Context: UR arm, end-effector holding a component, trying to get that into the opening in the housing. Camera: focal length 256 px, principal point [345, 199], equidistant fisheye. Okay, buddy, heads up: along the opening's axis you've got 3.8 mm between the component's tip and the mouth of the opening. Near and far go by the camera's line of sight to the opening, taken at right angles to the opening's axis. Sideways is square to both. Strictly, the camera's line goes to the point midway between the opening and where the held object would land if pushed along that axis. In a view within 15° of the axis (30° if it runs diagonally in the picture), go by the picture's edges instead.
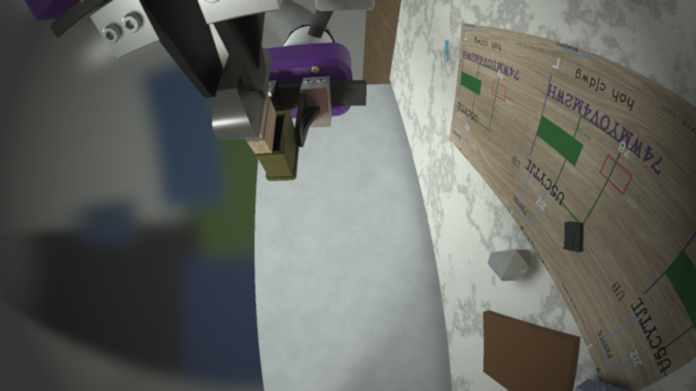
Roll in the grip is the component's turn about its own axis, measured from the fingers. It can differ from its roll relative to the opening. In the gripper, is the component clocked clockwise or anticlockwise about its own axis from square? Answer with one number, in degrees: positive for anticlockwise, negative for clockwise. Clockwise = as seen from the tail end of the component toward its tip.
-0.1
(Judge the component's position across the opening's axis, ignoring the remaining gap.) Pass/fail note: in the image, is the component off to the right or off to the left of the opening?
Off to the left
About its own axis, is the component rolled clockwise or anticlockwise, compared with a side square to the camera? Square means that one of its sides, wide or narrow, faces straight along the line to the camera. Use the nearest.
clockwise
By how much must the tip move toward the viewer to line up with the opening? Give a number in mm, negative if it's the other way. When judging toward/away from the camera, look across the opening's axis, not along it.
-3
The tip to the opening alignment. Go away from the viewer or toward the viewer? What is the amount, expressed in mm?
away, 3 mm
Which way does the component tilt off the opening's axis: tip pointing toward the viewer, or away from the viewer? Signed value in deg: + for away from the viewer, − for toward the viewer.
+8.6
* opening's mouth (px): [273, 131]
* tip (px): [266, 133]
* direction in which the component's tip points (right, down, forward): [-0.01, 0.25, 0.97]
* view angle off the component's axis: 34.1°
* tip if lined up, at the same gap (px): [271, 126]
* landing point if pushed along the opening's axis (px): [268, 138]
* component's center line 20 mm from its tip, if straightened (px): [254, 105]
